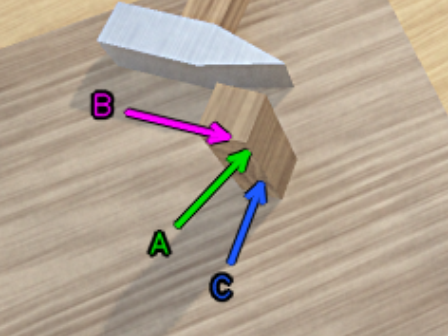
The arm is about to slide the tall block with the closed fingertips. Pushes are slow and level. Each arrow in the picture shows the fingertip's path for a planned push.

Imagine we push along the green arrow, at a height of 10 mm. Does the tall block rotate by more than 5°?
Yes.
